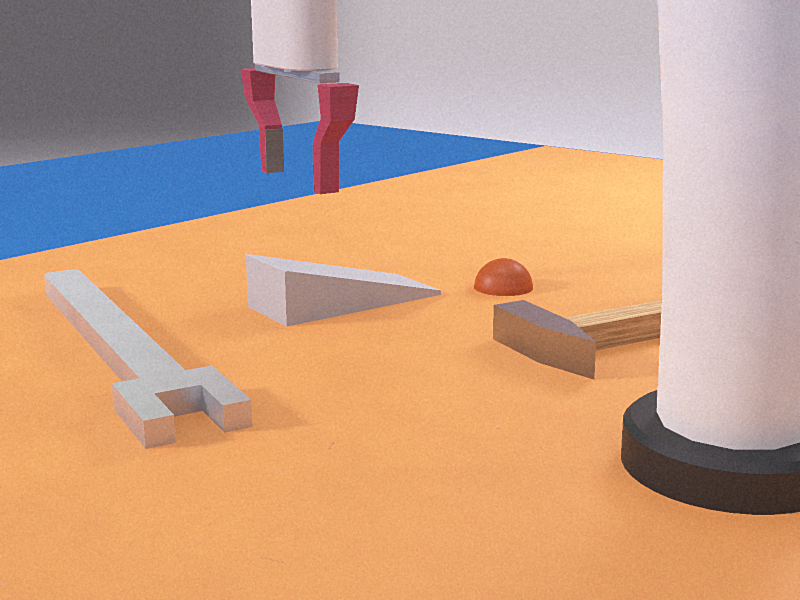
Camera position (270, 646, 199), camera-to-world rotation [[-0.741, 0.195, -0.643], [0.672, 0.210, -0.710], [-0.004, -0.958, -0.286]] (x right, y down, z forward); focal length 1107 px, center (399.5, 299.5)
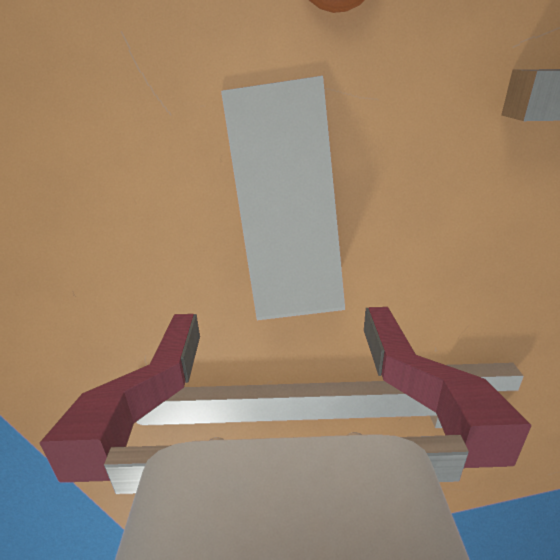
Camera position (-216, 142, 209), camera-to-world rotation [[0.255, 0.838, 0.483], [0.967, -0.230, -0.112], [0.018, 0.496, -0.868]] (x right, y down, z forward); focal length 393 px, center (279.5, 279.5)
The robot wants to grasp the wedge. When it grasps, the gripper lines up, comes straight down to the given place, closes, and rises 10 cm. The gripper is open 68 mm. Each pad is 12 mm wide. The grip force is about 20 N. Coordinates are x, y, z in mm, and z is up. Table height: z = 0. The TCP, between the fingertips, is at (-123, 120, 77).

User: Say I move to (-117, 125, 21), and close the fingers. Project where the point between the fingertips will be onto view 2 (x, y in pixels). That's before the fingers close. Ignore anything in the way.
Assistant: (290, 268)

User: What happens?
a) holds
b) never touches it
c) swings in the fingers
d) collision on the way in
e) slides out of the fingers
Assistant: a

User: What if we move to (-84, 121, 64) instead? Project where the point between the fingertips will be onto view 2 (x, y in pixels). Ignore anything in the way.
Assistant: (302, 368)

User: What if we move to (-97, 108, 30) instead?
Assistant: (269, 315)

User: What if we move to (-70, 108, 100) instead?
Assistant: (286, 456)
